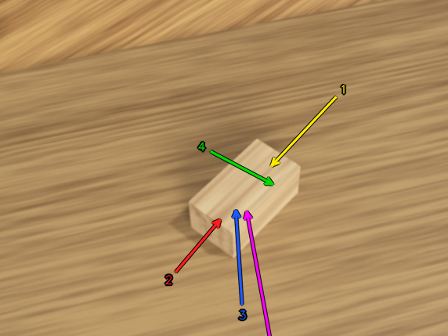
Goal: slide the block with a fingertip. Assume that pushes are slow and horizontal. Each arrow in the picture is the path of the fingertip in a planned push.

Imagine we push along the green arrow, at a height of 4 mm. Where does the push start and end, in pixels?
From (211, 151) to (272, 183)

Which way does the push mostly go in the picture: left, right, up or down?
right

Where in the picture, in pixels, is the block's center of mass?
(245, 196)

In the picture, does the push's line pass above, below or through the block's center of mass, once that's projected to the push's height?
Above it

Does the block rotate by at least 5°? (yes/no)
yes
